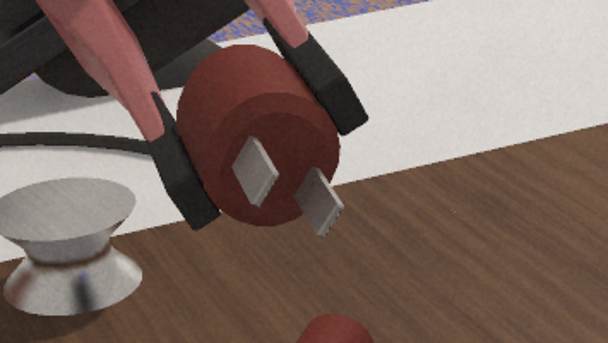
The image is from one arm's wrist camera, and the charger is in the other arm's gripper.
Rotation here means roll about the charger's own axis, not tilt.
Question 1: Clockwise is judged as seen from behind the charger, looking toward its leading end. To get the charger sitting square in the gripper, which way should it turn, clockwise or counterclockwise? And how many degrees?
Counterclockwise, 29°
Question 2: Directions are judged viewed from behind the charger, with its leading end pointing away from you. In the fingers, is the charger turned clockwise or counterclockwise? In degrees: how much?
Clockwise, 29°
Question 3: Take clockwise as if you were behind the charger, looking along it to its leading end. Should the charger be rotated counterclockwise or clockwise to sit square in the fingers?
Counterclockwise
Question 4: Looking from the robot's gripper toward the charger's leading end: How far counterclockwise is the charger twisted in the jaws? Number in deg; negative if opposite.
-29
